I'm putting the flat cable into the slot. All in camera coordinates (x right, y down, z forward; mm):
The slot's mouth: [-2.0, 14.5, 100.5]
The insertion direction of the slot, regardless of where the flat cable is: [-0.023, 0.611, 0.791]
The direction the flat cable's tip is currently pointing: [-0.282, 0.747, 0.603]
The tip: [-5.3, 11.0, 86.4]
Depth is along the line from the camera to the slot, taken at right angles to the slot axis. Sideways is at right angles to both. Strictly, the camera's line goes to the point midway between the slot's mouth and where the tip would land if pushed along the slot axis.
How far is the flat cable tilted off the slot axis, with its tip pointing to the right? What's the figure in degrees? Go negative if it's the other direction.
-16
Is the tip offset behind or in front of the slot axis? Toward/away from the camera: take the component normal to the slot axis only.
In front
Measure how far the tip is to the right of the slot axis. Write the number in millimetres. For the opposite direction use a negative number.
-3.8
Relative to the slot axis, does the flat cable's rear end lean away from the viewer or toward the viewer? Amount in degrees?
13° away
